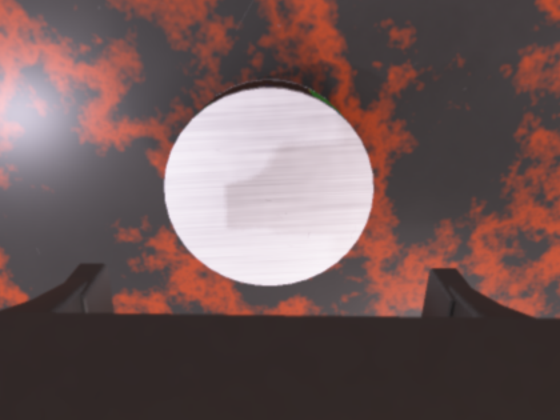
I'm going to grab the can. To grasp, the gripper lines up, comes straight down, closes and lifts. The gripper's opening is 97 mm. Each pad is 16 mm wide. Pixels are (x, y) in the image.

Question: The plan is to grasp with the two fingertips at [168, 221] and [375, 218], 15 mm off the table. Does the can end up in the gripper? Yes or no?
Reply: Yes
